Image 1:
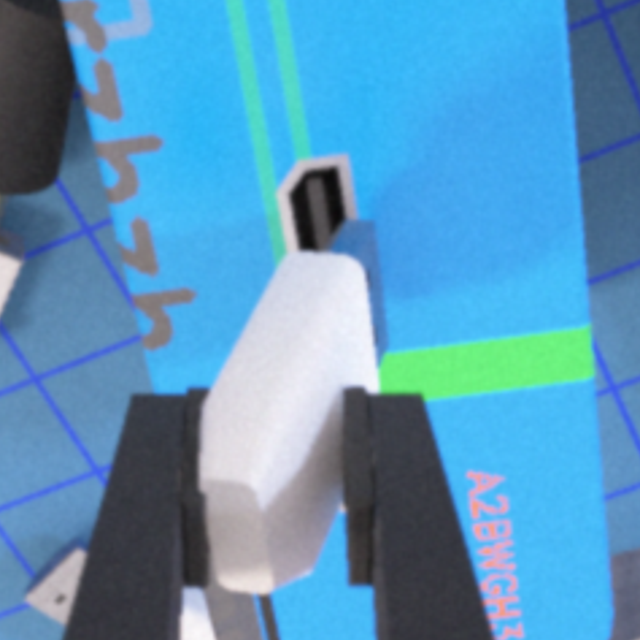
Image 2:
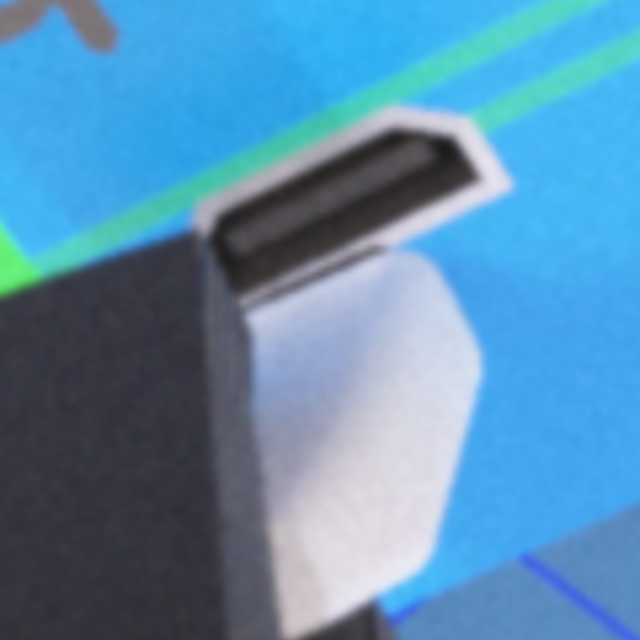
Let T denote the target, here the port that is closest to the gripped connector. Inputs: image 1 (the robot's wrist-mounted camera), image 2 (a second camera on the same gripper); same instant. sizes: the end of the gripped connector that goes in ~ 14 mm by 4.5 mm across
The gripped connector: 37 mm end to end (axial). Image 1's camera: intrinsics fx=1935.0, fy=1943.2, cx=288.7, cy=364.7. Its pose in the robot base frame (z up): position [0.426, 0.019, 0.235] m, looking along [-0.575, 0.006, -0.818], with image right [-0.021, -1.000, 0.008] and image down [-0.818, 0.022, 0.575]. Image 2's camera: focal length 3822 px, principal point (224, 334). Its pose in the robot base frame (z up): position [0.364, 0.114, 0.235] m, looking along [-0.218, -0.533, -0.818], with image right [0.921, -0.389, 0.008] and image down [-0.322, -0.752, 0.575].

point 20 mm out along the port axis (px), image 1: (327, 356)
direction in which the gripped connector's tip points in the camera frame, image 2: [0.16, -0.33, 0.93]
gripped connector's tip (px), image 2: (307, 321)
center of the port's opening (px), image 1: (322, 235)
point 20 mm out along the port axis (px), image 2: (344, 450)
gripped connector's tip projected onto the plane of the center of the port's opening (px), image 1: (358, 259)

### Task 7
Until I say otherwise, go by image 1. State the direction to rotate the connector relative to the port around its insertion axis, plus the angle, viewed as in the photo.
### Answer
counterclockwise, 2°
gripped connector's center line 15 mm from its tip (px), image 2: (262, 429)
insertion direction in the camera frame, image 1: [-0.01, -0.58, 0.82]
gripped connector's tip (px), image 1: (360, 280)
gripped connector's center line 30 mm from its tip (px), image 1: (262, 484)
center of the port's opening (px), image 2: (330, 206)

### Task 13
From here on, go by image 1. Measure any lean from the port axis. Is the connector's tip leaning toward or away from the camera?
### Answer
It's leaning toward the camera.

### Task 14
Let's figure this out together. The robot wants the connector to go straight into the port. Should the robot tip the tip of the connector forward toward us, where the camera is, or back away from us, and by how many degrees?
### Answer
Back away from us, 2 degrees.

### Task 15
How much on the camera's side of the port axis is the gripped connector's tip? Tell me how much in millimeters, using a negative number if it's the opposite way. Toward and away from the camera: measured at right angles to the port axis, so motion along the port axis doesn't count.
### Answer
-3

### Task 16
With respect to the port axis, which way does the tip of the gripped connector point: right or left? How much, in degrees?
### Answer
right, 18°
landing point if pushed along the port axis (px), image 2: (305, 277)
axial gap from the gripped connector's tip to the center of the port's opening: 4 mm
